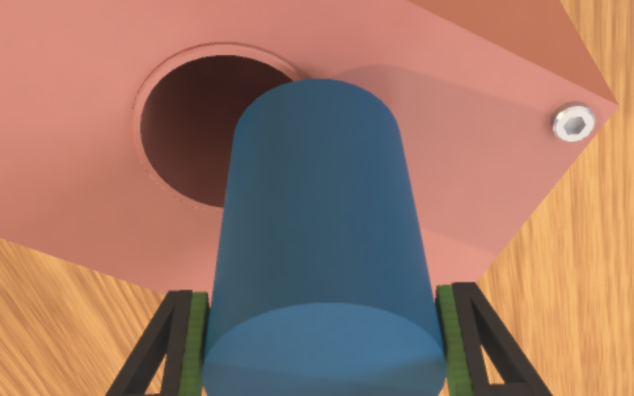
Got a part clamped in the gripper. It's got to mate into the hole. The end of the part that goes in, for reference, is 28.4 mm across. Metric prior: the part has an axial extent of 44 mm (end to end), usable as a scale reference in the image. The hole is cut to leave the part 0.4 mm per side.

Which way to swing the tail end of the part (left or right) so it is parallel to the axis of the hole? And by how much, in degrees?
1 deg left
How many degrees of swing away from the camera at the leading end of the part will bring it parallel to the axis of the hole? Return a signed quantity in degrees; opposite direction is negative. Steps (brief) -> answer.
If it were straight, the part would be seen about 32° from end-on
It's seen about 41° from end-on
Its tail end leans 41 - 32 = 9° away from the camera, so its leading end points towards the camera
So: 9
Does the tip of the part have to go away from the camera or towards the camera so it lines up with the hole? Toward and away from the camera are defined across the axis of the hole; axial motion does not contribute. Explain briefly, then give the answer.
Leading end at x=317, y=147, hole at x=230, y=136
Gap along the axis ≈ 5.8 mm
Pushed straight in, it lands at x=316, y=127
Its miss has a component of 13.5 px towards the camera
Scale that way ≈ 5.3 px/mm
Offset = 13.5 / 5.3 = 2.5 mm
So: Away
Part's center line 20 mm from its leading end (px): x=320, y=239
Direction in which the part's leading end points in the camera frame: [-0.03, -0.74, 0.68]
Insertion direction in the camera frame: [-0.02, -0.63, 0.78]
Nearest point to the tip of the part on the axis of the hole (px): x=227, y=156
